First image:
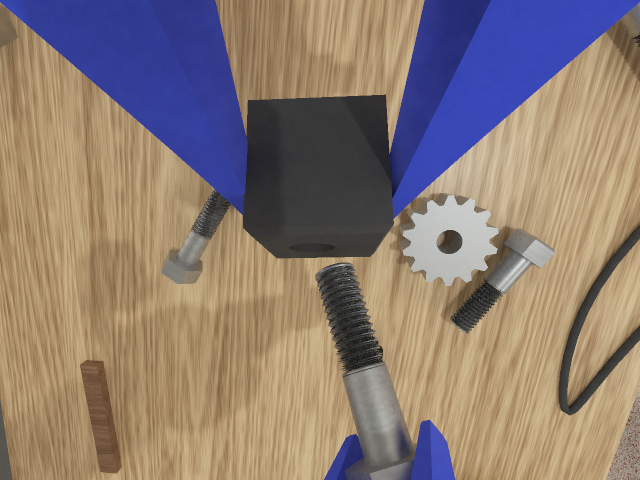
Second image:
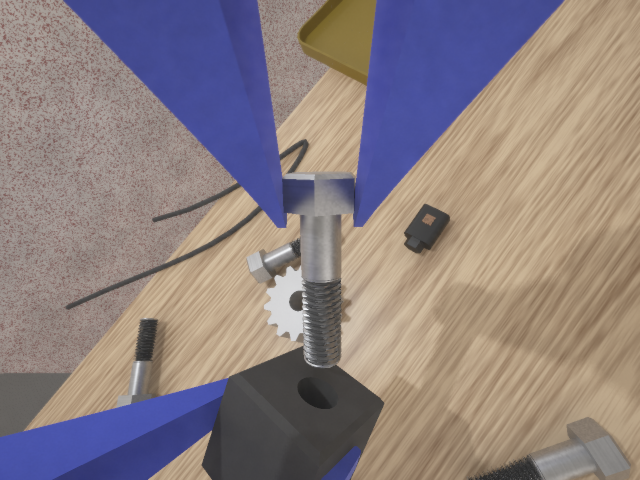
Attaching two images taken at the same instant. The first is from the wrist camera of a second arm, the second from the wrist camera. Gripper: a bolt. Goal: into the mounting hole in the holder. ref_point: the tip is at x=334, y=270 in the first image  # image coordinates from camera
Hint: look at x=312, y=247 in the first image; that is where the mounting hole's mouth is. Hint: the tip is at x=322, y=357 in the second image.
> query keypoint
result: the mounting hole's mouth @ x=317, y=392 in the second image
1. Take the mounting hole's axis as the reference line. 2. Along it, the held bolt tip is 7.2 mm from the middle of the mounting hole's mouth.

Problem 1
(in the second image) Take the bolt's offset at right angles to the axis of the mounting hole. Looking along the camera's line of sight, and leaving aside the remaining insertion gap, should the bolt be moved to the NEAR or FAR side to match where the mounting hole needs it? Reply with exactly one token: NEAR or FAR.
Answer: NEAR
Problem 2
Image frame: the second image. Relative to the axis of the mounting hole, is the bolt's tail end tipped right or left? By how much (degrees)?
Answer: left, 19°
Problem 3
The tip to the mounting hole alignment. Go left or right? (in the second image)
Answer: right
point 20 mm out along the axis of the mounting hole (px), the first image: x=312, y=304
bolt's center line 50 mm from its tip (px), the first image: x=377, y=413
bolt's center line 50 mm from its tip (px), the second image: x=320, y=241
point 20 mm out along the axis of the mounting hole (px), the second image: x=335, y=348
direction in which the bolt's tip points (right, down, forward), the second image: [0.01, 0.97, 0.24]
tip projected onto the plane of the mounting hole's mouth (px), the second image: x=316, y=372
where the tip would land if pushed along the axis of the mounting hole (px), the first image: x=333, y=252
